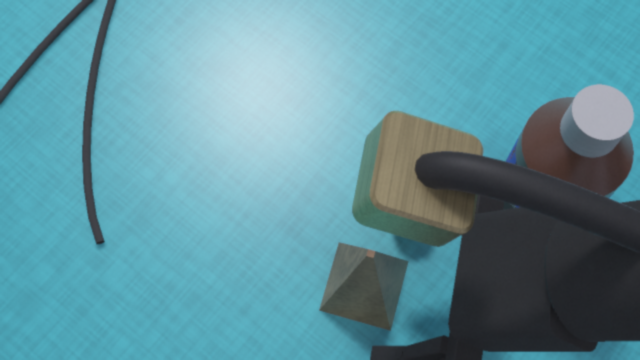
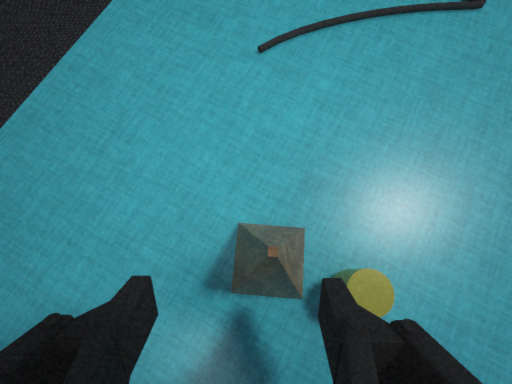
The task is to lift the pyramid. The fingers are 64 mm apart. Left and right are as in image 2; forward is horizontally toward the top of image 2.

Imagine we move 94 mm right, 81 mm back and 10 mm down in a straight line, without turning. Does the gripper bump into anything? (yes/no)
yes
